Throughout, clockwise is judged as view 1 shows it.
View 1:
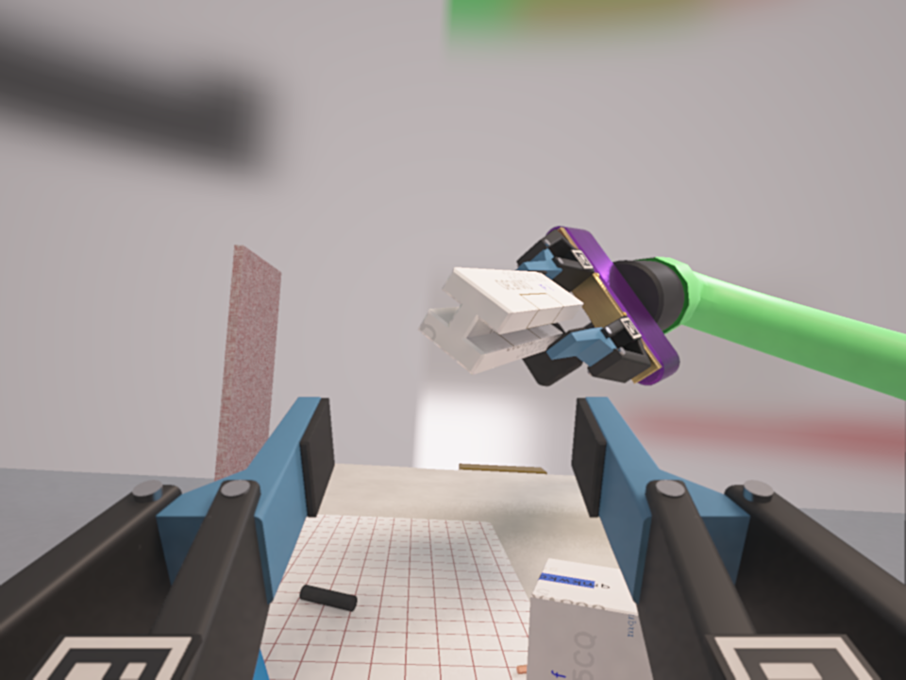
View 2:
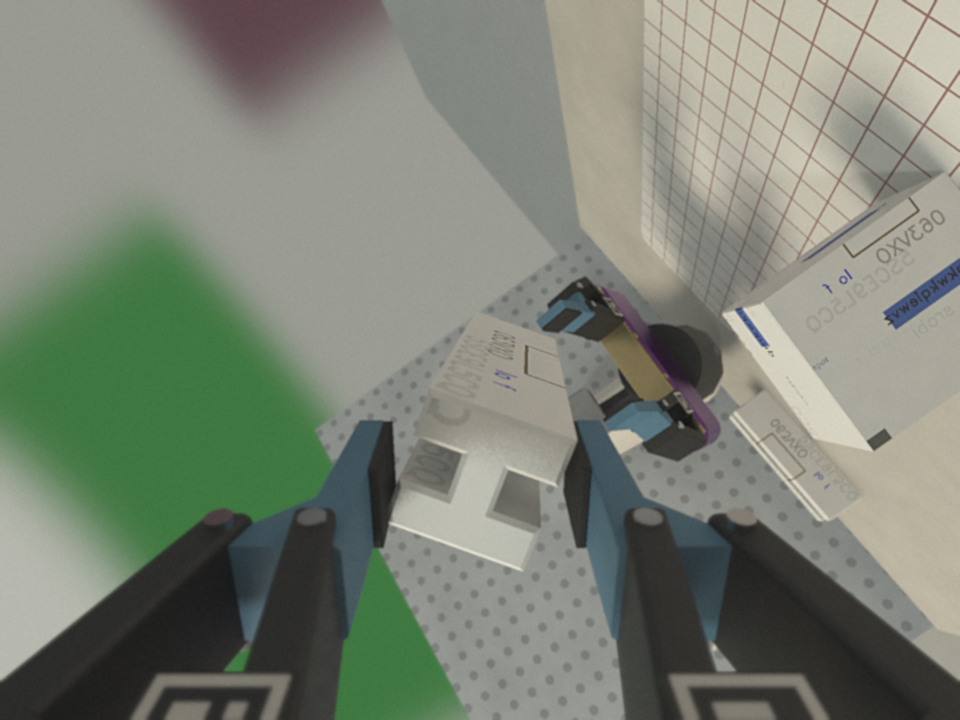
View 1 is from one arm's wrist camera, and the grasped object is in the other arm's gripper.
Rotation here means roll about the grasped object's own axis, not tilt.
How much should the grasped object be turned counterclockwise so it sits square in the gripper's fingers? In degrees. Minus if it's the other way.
-19
